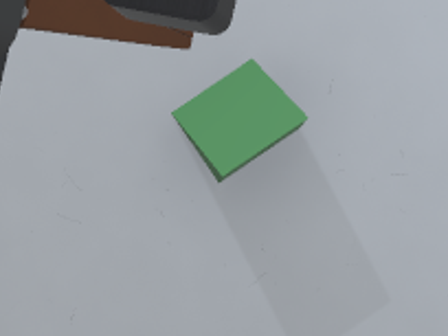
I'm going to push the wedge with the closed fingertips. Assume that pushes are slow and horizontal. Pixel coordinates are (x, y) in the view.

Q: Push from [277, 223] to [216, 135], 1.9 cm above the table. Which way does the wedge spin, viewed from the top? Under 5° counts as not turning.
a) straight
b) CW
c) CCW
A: b
